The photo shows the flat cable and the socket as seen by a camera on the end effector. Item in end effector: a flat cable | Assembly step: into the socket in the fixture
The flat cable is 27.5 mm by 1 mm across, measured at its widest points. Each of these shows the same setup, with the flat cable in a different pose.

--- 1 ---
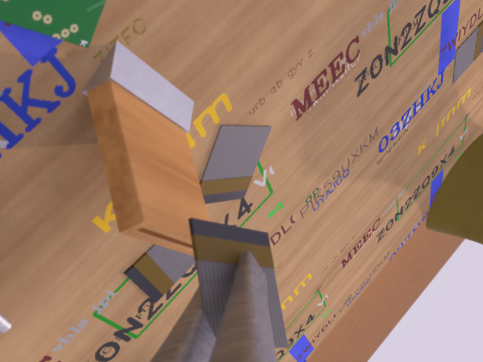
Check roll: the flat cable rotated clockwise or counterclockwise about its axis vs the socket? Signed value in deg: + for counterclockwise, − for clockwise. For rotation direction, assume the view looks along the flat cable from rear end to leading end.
15.1
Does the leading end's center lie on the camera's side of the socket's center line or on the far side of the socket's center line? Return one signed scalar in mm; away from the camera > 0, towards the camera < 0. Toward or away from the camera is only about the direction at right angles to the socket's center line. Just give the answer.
-7
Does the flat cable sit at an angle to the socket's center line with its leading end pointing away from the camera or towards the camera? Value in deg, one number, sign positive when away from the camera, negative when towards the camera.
-3.0
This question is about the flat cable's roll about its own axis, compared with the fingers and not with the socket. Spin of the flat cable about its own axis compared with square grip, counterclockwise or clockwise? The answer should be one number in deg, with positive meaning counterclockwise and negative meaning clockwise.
15.1
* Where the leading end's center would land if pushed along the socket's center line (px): (228, 217)
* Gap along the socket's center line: 2 mm

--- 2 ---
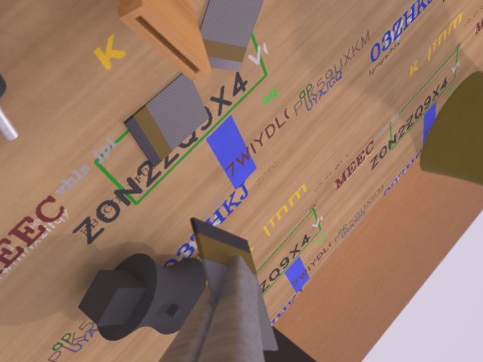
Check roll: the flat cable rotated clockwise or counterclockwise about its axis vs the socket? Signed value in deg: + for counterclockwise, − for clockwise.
0.0
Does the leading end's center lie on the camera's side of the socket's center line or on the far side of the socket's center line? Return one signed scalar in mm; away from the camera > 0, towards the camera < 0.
0
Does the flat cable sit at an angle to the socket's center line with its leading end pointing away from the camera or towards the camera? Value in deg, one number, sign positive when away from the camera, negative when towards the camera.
0.0
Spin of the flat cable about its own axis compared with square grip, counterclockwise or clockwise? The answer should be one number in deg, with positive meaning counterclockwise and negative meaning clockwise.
0.0
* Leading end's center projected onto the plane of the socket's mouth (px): (170, 47)
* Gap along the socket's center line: 55 mm

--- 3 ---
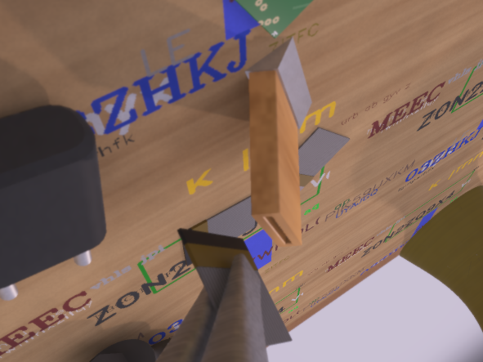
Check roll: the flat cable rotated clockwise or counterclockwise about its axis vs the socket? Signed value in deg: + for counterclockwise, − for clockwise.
17.5
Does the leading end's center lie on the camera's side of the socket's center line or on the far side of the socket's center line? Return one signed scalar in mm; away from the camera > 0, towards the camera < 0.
-8
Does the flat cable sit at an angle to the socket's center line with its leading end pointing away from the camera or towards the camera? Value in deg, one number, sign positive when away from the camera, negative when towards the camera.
5.8
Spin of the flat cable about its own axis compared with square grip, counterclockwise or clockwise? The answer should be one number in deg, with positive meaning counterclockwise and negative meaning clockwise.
5.7
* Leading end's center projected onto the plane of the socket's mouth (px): (212, 224)
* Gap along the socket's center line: 3 mm

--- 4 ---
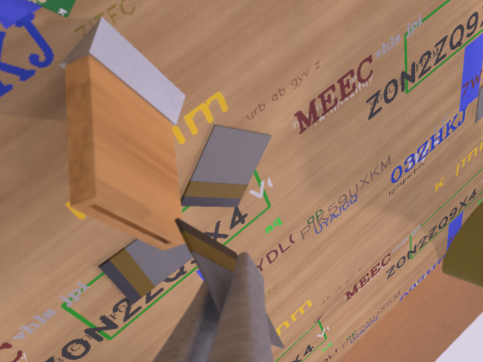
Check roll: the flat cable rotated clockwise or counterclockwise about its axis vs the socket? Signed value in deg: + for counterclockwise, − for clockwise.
0.0
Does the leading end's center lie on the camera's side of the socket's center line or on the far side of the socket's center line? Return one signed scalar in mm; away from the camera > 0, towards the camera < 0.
3
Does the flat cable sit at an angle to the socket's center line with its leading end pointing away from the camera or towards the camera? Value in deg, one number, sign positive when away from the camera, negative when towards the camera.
11.0
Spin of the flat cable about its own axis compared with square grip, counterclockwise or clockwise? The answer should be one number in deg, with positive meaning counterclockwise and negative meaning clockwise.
-0.2
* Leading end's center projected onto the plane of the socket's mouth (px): (206, 225)
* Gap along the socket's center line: 3 mm

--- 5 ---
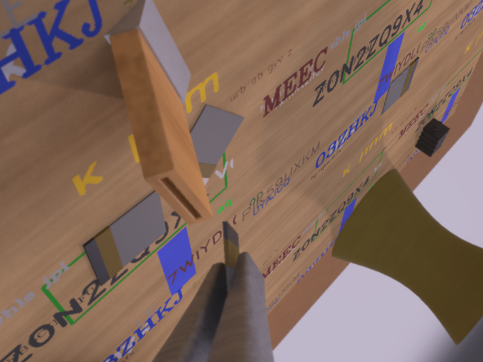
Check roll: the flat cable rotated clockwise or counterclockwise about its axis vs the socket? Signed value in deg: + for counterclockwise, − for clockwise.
-5.1
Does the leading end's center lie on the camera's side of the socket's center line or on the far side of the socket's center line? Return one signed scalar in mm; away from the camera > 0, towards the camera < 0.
-2
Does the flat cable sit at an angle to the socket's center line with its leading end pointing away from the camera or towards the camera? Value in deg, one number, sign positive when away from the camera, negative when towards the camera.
-13.8
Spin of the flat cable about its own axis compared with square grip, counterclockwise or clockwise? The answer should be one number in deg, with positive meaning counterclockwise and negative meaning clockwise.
-19.3
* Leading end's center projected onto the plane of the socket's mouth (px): (220, 189)
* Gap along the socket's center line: 11 mm

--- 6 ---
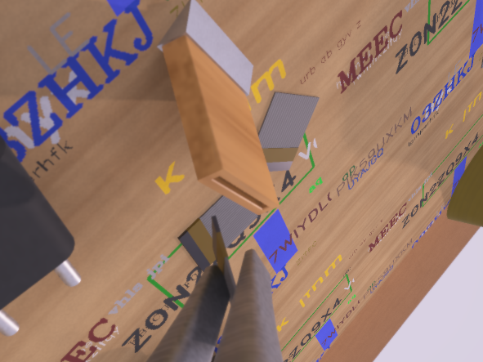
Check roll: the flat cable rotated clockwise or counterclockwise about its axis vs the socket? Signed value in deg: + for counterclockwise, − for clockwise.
-28.5
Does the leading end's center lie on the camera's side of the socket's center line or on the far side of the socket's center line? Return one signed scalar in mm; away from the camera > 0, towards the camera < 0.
-3
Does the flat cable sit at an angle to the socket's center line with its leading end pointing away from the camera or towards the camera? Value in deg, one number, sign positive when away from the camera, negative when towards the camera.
-4.4
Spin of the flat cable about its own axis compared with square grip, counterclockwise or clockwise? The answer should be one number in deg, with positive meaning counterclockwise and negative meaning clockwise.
-28.4
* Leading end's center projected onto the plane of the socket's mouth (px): (204, 199)
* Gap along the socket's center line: 9 mm

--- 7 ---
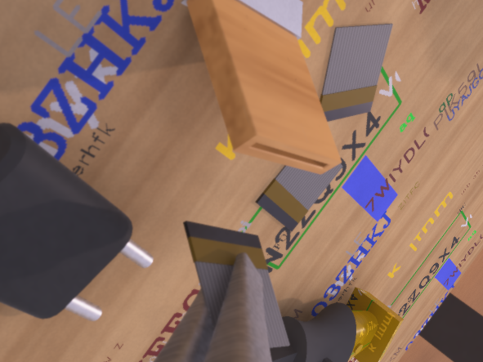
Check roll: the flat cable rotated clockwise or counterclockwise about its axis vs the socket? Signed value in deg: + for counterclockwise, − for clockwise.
-5.1
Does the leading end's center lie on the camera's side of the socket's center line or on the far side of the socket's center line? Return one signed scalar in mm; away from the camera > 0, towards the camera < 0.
14
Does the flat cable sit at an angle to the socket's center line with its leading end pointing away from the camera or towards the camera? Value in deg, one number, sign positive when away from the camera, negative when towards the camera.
1.7
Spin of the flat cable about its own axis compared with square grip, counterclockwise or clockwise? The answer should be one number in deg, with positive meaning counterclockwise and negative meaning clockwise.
11.6
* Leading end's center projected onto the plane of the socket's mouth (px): (215, 202)
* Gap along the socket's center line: 7 mm

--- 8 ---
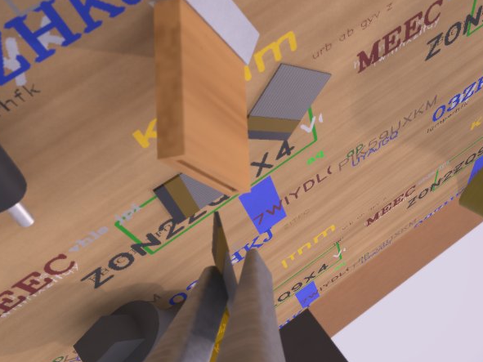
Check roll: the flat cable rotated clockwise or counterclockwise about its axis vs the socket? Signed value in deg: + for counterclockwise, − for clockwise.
-31.2
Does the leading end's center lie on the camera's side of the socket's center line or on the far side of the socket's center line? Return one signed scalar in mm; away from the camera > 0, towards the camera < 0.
3
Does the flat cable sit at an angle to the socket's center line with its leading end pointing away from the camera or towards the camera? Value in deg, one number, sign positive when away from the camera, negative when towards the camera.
8.6
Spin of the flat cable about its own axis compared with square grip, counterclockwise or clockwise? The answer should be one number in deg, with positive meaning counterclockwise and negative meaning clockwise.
-31.2
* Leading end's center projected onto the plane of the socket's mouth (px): (212, 181)
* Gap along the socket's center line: 14 mm
